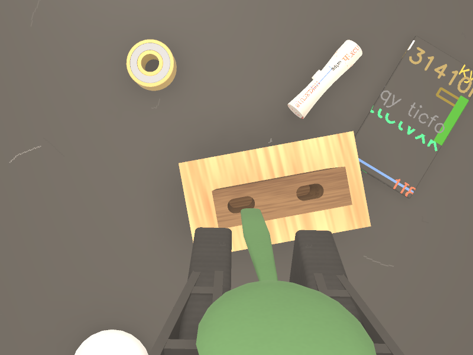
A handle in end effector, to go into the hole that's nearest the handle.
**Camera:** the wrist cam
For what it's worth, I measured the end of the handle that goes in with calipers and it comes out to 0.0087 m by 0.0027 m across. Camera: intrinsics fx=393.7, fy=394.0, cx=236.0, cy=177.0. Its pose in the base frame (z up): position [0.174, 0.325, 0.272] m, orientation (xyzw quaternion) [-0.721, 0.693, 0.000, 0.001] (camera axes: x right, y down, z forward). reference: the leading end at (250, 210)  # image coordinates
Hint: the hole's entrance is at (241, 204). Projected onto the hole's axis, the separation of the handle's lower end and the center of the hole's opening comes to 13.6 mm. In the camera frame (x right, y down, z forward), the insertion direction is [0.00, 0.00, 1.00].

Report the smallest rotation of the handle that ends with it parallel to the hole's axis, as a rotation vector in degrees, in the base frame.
[-1, 6, 0]
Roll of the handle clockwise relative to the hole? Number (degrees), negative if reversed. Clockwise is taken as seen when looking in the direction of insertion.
10
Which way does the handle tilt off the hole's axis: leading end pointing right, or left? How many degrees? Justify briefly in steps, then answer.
Leading end at (250, 210)
50 mm back along its center line: (257, 239)
If it were straight, that would be at (255, 223)
The difference has a component of 2.3 px right
At about 3.22 px/mm, that's 2.3 / 3.22 = 0.7 mm
Its rear end leans asin(0.7 / 50) = 1° that way, so its leading end points left
So: 1° left
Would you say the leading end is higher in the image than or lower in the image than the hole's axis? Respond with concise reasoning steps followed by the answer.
Leading end at (250, 210), hole at (241, 204)
Gap along the axis ≈ 13.6 mm
Pushed straight in, it lands at (249, 207)
Its miss has a component of 3.0 px down in the image
Scale that way ≈ 2.12 px/mm
Offset = 3.0 / 2.12 = 1.4 mm
So: lower
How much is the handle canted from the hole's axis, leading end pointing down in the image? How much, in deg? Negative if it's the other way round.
-6
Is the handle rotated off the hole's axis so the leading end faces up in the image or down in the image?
up
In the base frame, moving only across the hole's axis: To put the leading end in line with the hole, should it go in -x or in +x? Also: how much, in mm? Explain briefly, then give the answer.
Move right ≈ -3.8 mm, along [0.04, -1.00, 0.00]
Move down in the image ≈ -1.4 mm, along [-1.00, -0.04, 0.00]
x: -3.8 × 0.04 + -1.4 × -1.0 = 1.2 mm
So: 1.2 mm +x
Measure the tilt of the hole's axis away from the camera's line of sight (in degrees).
4
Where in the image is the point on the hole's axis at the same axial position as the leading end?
(241, 206)
